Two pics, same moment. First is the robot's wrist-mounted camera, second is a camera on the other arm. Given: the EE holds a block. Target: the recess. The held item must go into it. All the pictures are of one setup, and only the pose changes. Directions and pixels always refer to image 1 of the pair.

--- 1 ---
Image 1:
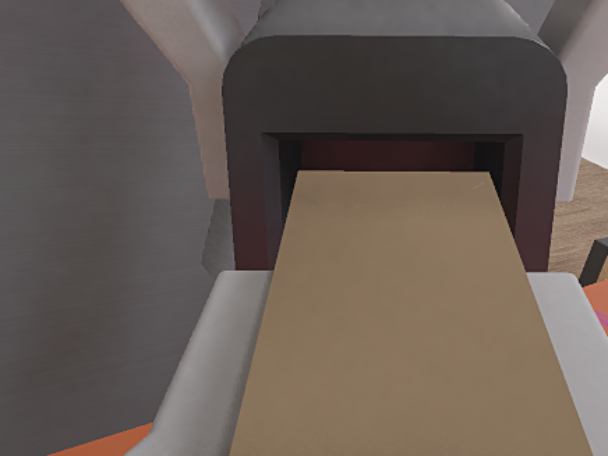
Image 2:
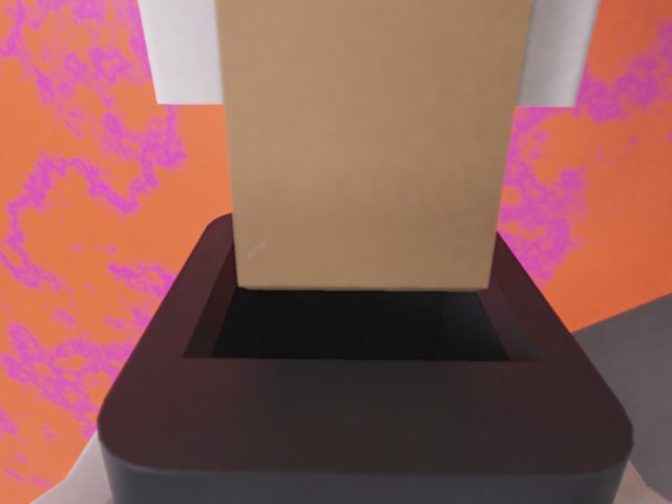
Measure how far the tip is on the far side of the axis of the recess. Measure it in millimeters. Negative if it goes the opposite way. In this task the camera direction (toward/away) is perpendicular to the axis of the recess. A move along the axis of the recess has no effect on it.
-3.3

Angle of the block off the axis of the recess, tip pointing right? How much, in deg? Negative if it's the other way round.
0

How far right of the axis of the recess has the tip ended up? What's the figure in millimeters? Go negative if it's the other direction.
+0.2
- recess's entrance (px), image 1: (390, 247)

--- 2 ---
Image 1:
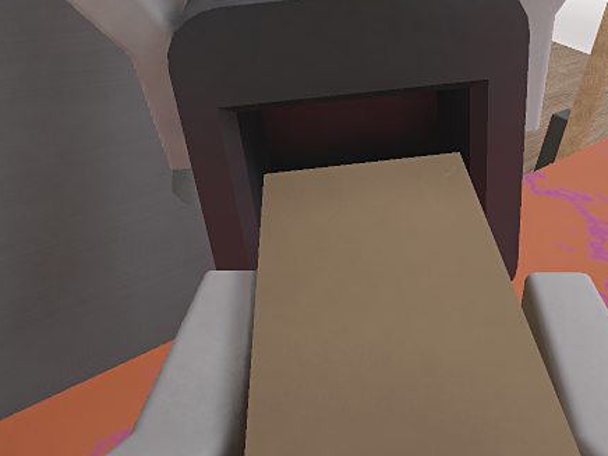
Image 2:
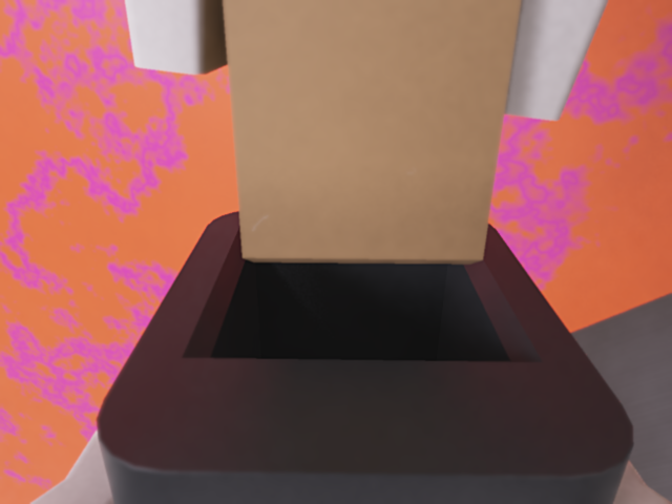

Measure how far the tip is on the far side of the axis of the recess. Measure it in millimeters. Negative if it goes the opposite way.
-0.4

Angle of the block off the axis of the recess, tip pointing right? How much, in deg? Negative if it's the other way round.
0
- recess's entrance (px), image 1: (363, 203)

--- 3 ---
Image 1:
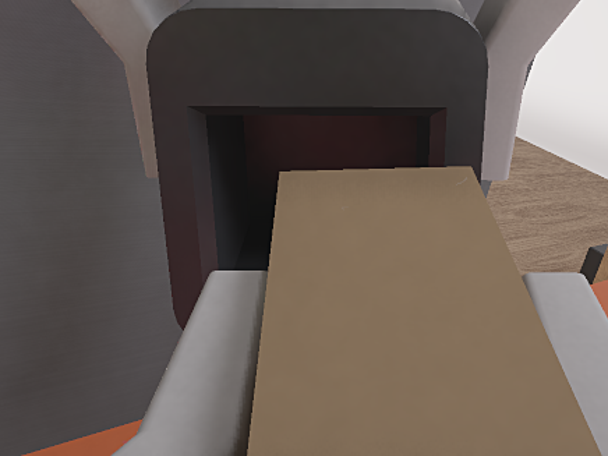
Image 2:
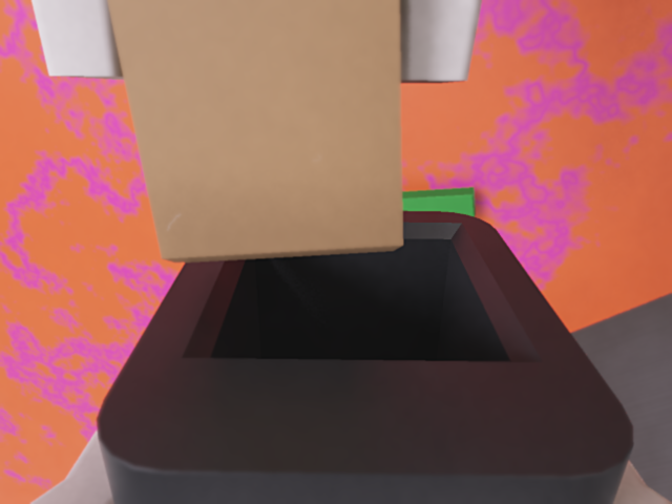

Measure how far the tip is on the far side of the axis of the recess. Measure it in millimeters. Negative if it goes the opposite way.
-1.4

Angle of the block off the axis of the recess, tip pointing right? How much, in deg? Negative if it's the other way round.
-5

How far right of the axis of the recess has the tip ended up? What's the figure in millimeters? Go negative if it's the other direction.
+8.0
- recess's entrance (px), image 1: (319, 222)

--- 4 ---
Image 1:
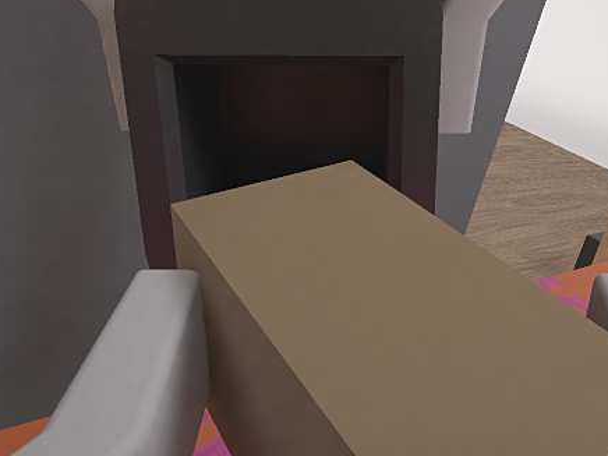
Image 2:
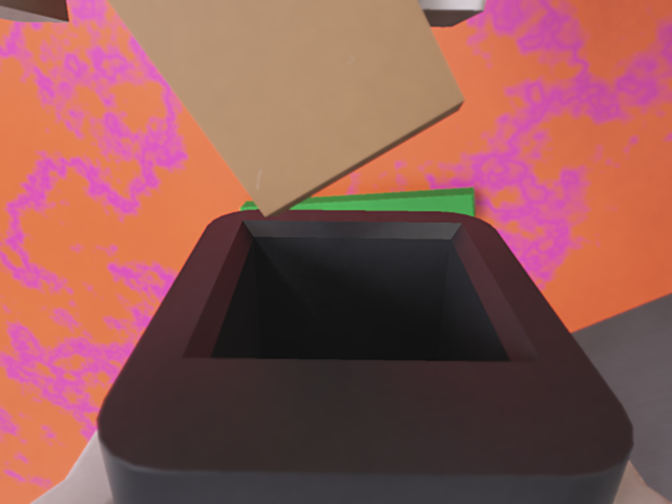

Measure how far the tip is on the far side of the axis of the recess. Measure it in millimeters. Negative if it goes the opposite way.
+5.5

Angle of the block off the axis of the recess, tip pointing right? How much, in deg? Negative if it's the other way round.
-30

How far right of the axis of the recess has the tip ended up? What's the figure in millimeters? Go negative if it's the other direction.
+1.5
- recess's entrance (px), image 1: (283, 169)

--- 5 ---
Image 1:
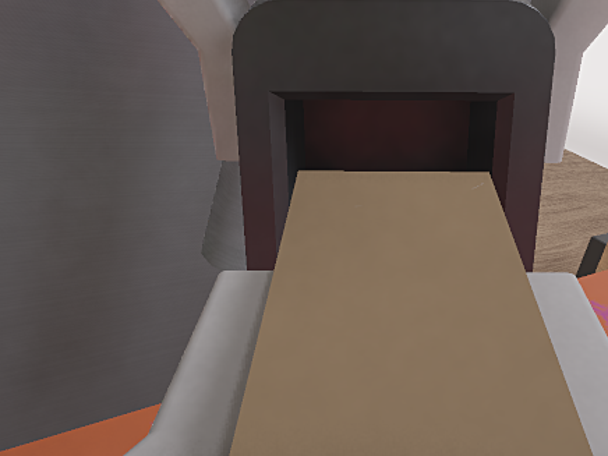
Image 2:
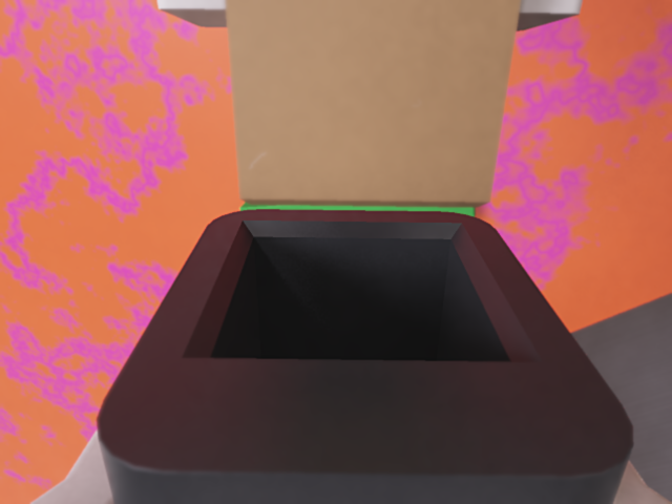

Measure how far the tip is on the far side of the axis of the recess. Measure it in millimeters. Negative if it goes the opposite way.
0.0

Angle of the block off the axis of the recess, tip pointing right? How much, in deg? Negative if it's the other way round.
0

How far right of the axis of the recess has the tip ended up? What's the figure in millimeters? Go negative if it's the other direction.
0.0
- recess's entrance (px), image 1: (389, 201)
